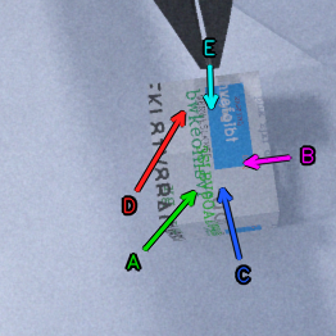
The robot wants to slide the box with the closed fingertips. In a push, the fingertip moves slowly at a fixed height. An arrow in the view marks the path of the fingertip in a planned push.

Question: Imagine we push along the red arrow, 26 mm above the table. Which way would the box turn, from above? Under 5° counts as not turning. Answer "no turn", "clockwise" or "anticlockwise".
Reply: clockwise
